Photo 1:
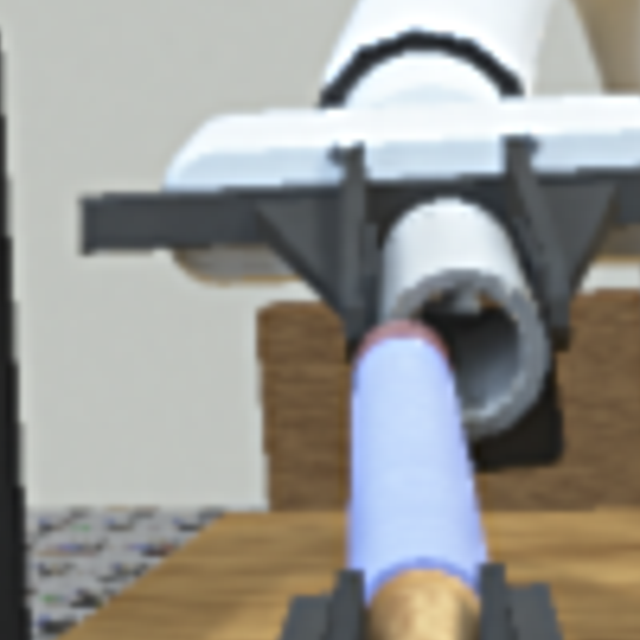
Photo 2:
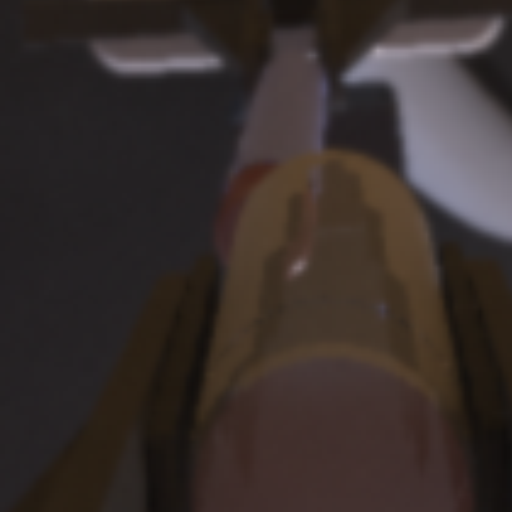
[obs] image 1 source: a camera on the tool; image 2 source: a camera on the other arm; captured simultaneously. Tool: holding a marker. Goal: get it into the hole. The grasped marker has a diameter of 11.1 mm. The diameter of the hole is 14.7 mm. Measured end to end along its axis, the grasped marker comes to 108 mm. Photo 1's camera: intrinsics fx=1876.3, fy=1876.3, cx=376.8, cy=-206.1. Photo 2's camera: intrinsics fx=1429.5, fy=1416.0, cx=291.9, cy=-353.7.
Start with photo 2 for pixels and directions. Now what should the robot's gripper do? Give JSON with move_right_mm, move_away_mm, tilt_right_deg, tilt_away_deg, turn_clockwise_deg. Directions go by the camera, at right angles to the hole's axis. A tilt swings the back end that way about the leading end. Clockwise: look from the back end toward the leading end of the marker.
{"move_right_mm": 7.3, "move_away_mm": -1.6, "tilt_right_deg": -1, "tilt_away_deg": -1, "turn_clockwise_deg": 0}
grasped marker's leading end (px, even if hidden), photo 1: [401, 367]
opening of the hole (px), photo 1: [462, 353]
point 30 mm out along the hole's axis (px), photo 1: [475, 420]
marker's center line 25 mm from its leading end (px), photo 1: [406, 421]
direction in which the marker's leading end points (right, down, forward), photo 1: [-0.01, 0.08, 1.00]
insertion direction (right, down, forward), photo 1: [0.00, 0.06, 1.00]
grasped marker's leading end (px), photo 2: [263, 236]
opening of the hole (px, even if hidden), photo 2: [331, 250]
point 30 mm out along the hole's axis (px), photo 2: [332, 171]
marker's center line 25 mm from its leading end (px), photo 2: [275, 177]
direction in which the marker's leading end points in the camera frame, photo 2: [-0.04, -0.11, -0.99]
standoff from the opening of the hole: 7.7 mm
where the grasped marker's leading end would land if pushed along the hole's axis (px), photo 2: [260, 259]
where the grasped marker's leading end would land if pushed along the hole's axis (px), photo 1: [400, 351]
